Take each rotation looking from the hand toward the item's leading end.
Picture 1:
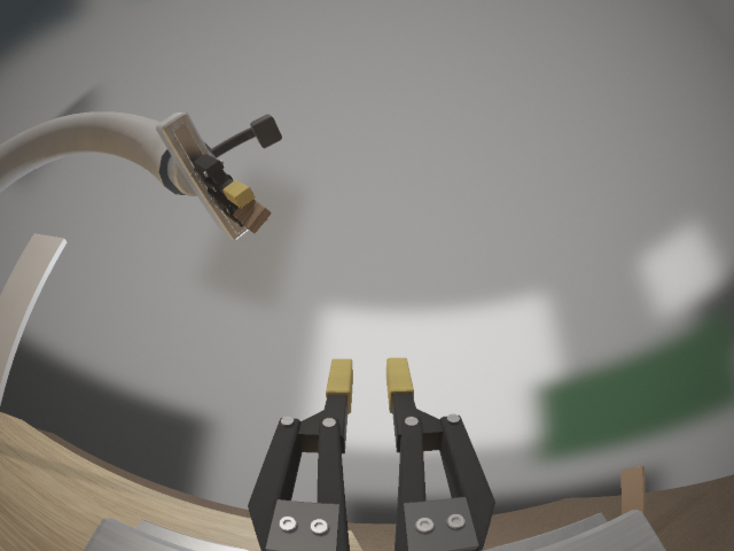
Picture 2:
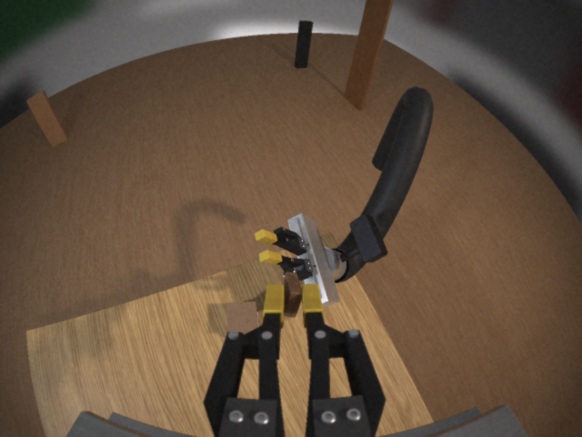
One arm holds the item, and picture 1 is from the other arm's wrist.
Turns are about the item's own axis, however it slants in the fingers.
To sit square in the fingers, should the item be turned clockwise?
no
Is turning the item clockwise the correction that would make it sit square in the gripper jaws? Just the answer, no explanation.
no
